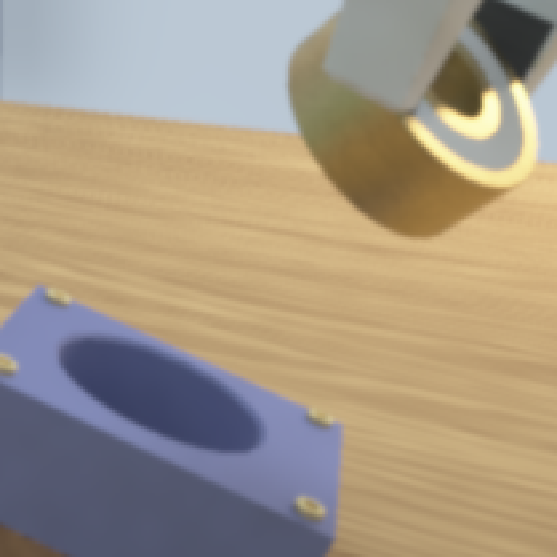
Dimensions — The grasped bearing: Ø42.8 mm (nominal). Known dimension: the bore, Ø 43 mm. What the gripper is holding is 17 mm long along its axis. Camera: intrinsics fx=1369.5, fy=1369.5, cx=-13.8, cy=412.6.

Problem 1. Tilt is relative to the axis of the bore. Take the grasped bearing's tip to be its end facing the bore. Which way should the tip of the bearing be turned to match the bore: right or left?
Right

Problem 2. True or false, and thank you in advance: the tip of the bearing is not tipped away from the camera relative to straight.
False

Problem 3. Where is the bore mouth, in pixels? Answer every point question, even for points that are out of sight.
(161, 389)

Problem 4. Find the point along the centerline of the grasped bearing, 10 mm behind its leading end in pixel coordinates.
(419, 102)

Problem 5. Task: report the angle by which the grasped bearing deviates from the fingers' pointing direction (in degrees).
33

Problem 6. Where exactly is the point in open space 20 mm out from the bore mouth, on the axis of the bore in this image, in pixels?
(204, 300)

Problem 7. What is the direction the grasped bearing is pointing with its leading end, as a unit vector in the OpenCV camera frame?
[-0.53, 0.39, 0.75]

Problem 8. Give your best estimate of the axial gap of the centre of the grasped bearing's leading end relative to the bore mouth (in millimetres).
60

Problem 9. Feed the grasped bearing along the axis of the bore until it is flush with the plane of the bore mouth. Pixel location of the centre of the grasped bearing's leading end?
(233, 416)
